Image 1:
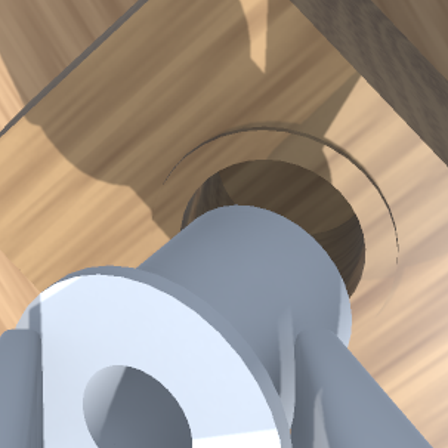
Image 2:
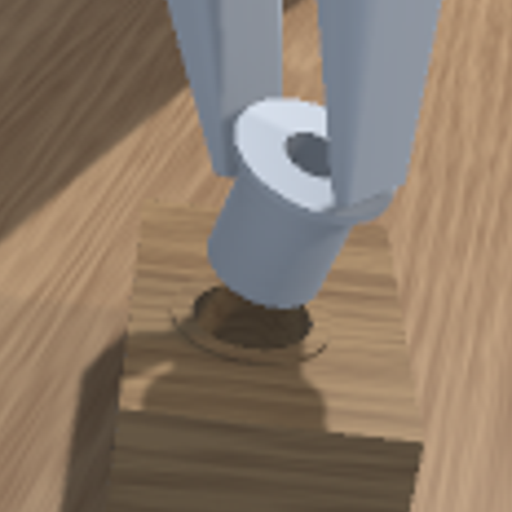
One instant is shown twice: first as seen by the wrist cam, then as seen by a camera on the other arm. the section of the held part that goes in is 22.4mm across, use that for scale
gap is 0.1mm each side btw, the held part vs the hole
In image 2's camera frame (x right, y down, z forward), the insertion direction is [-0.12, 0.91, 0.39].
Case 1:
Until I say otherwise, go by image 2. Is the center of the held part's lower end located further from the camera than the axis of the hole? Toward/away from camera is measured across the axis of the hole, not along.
Yes
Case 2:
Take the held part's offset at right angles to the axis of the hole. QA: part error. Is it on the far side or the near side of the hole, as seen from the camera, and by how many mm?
Far side, 0.7 mm
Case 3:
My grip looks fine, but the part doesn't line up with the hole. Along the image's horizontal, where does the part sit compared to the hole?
To the right of it.
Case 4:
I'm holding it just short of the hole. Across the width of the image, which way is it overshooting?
To the right.
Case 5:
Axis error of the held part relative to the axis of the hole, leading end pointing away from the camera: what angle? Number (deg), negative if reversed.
11
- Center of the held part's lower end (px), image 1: (257, 298)
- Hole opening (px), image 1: (271, 245)
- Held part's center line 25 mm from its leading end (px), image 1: (145, 414)
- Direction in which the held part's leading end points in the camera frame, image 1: [0.53, -0.23, 0.82]
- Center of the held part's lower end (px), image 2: (264, 262)
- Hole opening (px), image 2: (252, 315)
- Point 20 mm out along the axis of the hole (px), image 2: (267, 221)
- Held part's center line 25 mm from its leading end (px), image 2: (313, 163)
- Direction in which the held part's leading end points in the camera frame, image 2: [-0.32, 0.77, 0.56]
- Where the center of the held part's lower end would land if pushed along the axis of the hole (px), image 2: (256, 314)
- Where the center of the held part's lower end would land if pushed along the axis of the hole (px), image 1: (270, 253)
